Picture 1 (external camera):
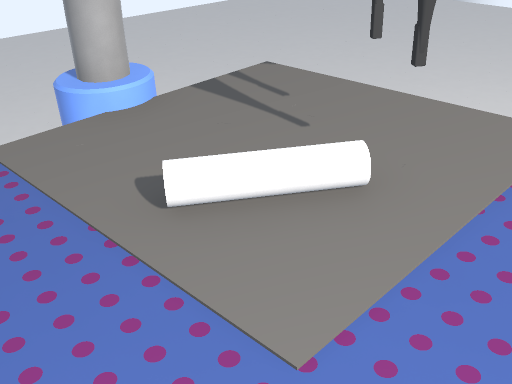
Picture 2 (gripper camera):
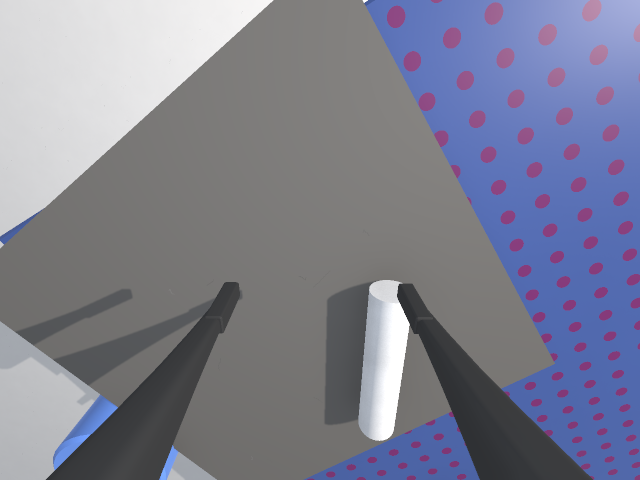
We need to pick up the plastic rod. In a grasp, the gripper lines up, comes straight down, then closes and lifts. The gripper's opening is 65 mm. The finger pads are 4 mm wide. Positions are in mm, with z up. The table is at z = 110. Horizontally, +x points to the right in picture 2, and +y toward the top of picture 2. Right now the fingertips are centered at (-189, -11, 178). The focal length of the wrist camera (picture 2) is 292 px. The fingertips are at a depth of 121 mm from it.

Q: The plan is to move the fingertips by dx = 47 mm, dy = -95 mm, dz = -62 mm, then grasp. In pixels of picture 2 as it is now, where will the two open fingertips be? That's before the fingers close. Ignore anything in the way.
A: (338, 357) and (426, 357)

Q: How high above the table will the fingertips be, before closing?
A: 6 mm

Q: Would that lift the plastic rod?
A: Yes

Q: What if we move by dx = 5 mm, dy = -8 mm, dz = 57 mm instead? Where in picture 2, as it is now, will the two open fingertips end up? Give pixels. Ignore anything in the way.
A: (207, 442) and (475, 442)

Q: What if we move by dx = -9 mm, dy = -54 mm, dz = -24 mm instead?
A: (243, 350) and (360, 351)

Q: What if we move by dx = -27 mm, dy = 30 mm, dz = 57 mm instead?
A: (13, 310) and (350, 312)
